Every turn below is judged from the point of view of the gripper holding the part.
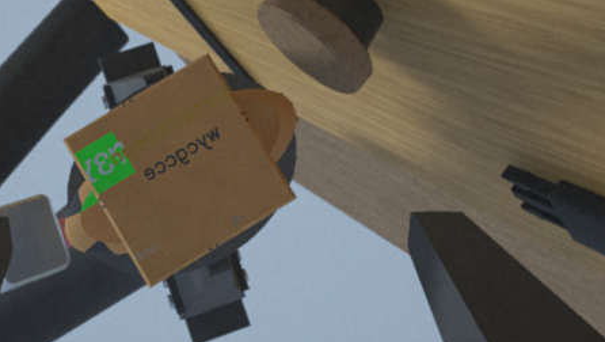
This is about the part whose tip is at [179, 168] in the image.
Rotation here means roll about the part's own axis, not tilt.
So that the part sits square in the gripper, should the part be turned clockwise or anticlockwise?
anticlockwise
